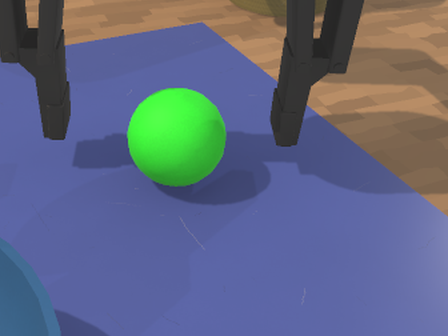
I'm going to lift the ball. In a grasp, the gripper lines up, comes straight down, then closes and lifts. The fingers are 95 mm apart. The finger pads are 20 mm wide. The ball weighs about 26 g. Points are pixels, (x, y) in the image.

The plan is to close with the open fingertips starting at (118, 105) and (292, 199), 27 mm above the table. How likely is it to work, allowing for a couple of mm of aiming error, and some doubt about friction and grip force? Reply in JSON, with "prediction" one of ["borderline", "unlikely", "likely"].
{"prediction": "borderline"}
